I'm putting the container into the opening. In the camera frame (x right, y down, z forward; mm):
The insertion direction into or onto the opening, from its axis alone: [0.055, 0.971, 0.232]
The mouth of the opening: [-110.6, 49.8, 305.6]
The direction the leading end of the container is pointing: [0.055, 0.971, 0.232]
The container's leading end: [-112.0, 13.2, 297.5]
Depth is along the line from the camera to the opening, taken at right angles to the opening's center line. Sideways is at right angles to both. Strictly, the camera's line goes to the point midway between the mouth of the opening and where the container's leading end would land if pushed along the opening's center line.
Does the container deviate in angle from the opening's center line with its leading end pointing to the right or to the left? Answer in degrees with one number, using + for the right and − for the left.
0
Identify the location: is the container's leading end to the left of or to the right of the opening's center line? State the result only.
Right
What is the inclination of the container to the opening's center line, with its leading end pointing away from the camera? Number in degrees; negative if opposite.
0
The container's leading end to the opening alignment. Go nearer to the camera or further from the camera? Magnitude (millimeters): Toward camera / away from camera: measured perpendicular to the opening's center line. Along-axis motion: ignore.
0 mm
